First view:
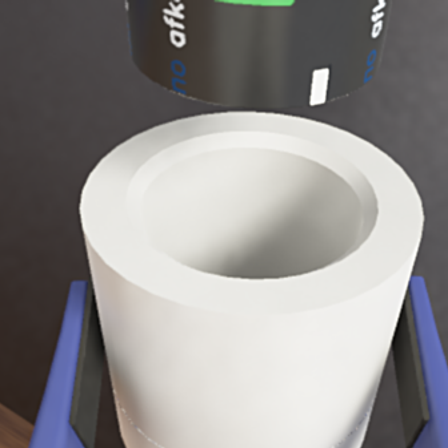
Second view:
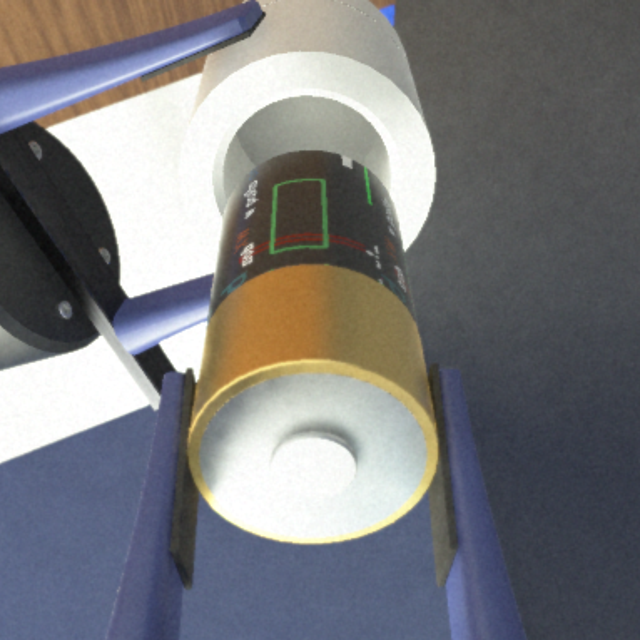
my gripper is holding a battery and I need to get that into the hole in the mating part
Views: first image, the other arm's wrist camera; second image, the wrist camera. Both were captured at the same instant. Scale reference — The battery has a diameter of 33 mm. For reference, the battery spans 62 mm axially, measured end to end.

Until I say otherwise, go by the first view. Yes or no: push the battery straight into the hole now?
Yes. It's lined up and straight, so push it straight in.
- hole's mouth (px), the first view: (252, 195)
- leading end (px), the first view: (255, 50)
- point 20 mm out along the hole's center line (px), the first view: (258, 71)
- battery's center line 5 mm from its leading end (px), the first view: (257, 10)
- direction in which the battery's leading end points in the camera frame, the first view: [-0.03, 0.69, 0.73]
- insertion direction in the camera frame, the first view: [-0.03, 0.69, 0.73]
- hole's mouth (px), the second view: (307, 185)
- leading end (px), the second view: (310, 234)
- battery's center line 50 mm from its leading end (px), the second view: (312, 408)
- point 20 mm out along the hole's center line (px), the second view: (307, 231)
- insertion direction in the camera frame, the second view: [-0.01, -0.65, 0.76]
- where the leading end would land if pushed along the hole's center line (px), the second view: (309, 181)
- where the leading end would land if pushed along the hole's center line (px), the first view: (249, 192)
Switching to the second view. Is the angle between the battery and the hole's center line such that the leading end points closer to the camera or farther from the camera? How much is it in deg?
0°
